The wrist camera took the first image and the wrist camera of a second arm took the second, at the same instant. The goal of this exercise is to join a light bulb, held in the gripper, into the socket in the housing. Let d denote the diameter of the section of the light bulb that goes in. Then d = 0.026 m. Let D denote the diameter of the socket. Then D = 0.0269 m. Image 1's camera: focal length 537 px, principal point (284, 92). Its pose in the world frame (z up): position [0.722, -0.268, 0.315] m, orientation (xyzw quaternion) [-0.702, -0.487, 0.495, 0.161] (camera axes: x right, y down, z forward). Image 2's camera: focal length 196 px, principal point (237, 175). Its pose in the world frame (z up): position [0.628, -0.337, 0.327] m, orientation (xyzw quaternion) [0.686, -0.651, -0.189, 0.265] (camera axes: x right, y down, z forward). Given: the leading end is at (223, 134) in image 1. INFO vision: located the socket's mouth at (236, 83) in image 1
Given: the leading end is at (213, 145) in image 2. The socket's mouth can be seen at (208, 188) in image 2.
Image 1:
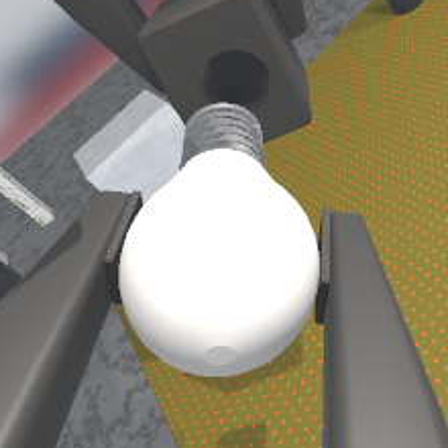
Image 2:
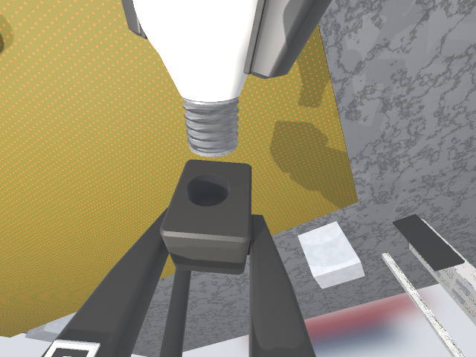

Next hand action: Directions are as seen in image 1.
Swing the light bulb's rear end 5 degrees left and 5 degrees toward the camera, pivoting on its leading end. Shift the light bulb 1.2 mm right and 5.1 mm toward the camera. Then guide it straight in.
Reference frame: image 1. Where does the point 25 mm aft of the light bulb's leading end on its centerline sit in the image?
(222, 183)
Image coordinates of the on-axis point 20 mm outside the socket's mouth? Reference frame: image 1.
(232, 107)
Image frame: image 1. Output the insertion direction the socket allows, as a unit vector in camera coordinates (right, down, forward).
[-0.01, -0.42, 0.91]
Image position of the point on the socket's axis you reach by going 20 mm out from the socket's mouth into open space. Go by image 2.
(206, 164)
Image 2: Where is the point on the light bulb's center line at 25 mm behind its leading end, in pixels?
(210, 95)
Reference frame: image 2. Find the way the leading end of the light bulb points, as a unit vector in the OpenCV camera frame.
[-0.03, 0.80, 0.60]
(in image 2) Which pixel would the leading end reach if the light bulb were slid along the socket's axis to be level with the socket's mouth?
(215, 185)
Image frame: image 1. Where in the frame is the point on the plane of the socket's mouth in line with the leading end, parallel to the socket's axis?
(230, 94)
